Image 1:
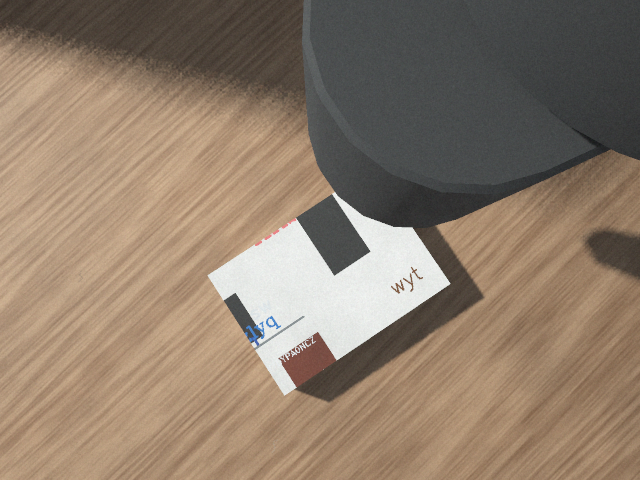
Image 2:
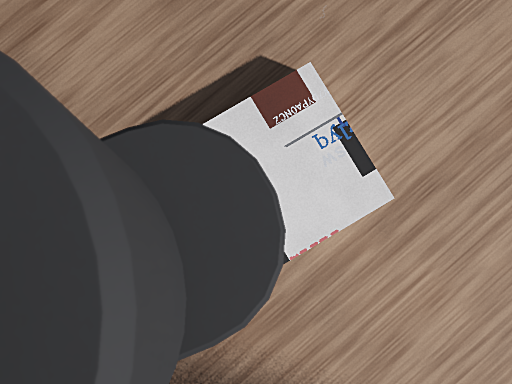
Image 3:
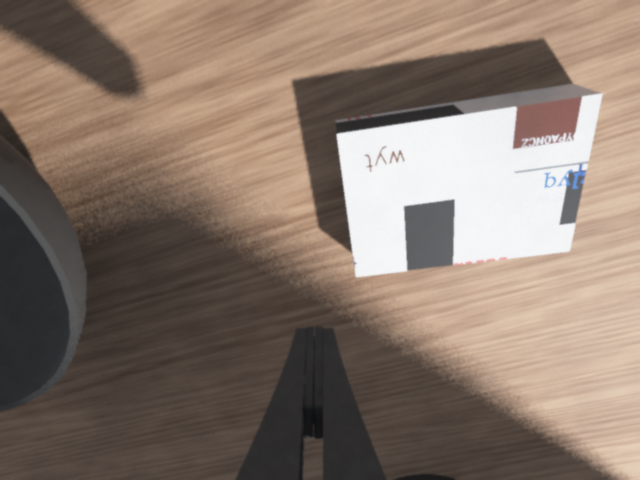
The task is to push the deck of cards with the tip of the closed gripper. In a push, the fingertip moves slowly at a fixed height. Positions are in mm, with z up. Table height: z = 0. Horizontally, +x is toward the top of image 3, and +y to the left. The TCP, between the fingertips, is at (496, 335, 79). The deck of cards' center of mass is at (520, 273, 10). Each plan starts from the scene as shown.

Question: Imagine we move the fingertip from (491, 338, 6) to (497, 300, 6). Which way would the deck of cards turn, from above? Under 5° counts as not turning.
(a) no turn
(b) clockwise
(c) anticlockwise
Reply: c

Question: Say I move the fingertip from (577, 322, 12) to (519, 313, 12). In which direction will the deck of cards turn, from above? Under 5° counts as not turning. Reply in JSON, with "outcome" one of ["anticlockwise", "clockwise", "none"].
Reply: {"outcome": "anticlockwise"}

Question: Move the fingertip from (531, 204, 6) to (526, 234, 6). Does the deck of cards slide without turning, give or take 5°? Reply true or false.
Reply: true

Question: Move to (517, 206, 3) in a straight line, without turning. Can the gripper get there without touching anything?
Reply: No

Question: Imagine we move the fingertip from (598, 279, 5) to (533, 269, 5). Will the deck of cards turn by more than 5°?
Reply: Yes.

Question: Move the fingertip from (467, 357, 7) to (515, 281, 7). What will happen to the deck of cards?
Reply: It slides along with almost no turn.
